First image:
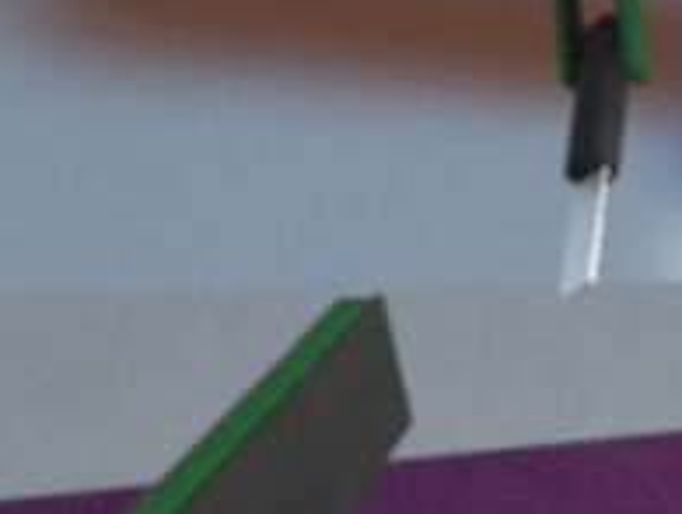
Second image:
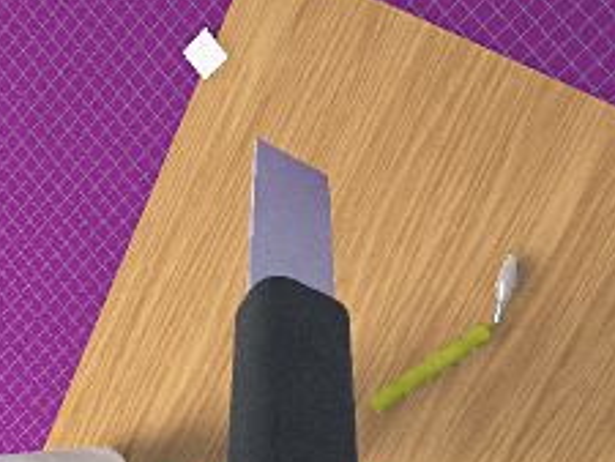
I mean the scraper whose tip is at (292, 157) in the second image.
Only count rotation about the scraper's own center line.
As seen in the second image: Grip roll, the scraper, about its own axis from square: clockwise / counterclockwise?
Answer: Clockwise
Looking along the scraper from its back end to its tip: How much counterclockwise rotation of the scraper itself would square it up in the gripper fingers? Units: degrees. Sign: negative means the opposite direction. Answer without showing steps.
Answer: 30
